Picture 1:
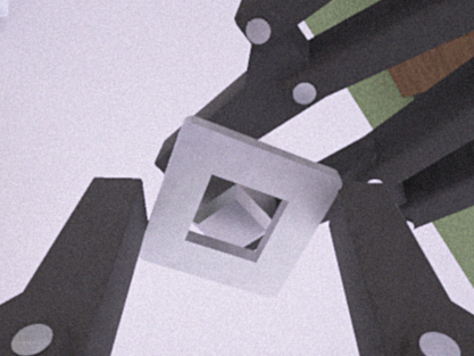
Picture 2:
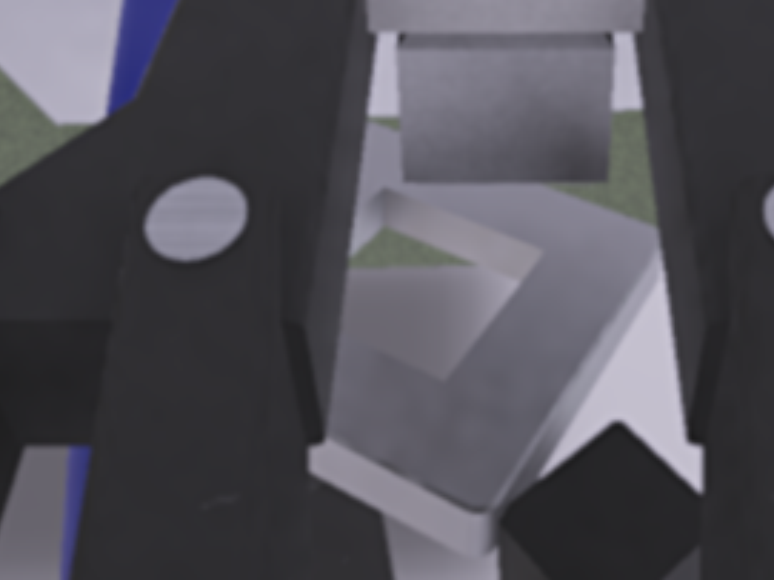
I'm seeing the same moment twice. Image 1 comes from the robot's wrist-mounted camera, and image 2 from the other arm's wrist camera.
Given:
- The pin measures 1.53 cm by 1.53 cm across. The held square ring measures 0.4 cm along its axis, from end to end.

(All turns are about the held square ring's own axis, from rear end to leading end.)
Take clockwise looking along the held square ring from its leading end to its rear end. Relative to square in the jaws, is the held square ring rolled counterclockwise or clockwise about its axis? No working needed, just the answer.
counterclockwise

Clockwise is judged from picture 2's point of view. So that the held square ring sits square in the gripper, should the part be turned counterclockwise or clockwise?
clockwise

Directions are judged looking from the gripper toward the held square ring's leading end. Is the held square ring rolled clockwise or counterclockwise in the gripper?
clockwise

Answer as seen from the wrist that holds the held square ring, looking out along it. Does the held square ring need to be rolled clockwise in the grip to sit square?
no
